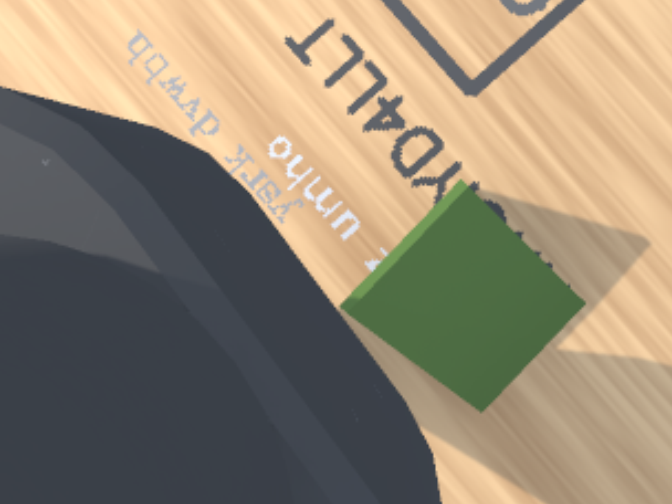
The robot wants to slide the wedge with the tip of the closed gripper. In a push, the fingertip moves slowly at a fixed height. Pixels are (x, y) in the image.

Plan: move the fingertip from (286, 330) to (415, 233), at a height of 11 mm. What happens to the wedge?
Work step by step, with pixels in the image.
In the image, it goes mostly right.
The center of mass is at (452, 283).
The push's line passes above the center of mass.
Pushing right, above the center of mass, turns it clockwise.
Answer: It slides, and turns clockwise by about 30° (seen from above).
